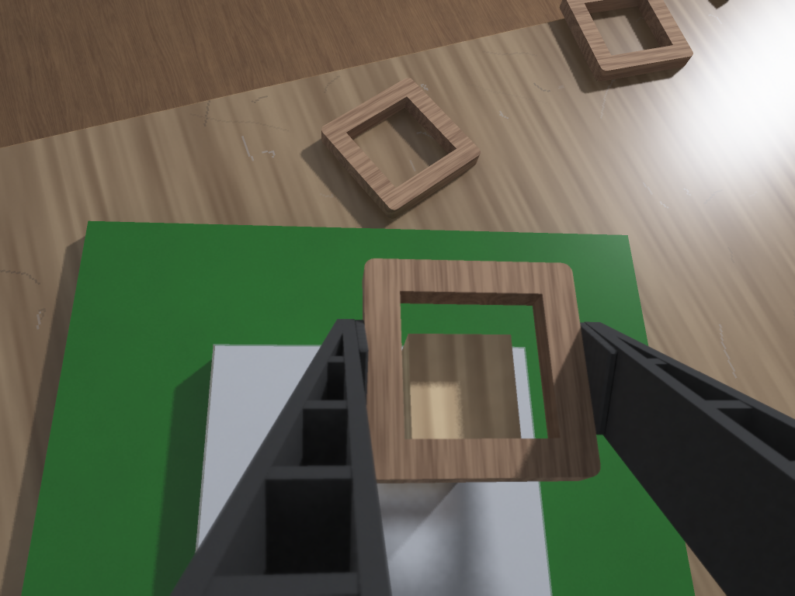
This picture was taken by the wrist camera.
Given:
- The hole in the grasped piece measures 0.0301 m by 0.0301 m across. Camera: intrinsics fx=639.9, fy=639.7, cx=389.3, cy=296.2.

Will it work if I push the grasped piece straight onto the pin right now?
Yes. It's lined up and straight, so slide it straight on.

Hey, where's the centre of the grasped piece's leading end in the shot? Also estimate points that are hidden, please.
[469, 371]

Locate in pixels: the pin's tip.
[463, 384]

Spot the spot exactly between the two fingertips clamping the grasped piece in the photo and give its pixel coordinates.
[468, 359]

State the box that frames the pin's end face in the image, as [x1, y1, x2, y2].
[408, 333, 521, 439]

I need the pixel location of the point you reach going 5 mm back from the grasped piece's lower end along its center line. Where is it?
[475, 364]

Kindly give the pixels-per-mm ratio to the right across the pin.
4.5

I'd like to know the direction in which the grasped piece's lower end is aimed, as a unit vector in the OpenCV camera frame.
[-0.10, 0.38, 0.92]

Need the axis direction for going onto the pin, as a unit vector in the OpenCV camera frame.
[-0.10, 0.38, 0.92]

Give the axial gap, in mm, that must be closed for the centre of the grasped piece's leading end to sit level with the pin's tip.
6.8 mm

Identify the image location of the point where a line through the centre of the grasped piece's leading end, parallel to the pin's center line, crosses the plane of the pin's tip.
[463, 380]

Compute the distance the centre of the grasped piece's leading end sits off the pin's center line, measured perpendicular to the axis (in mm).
1.1
